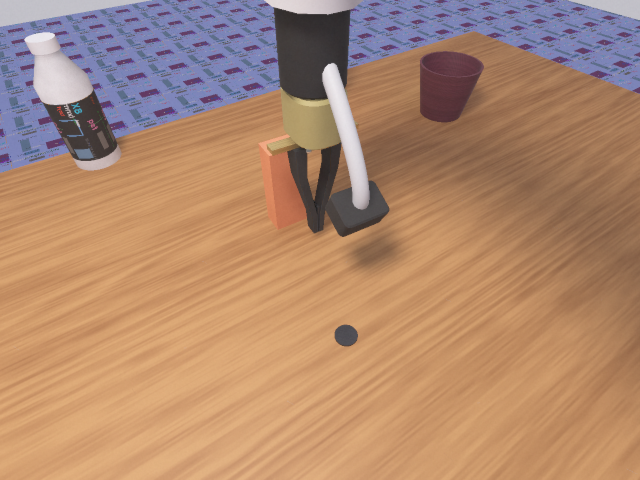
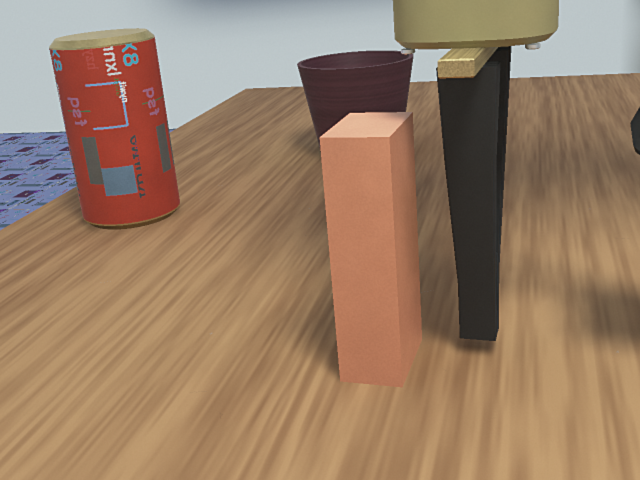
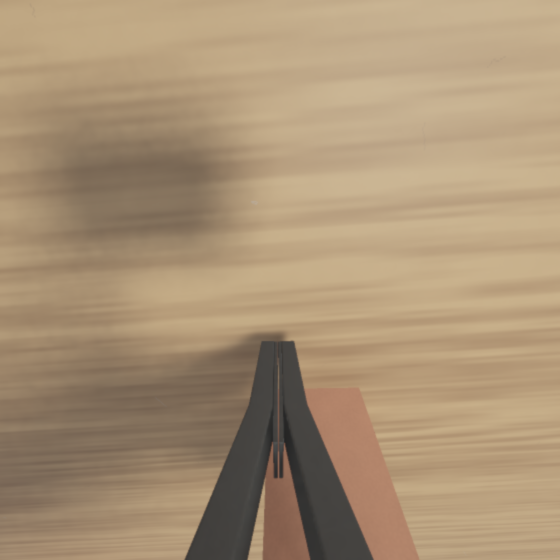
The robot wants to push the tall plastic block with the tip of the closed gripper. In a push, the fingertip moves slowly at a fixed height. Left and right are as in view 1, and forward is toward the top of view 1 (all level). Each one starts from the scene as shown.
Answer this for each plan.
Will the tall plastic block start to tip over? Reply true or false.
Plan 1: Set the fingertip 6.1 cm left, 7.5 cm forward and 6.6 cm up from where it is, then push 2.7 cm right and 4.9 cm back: true
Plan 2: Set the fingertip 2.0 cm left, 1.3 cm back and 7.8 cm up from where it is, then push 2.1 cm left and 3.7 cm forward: true
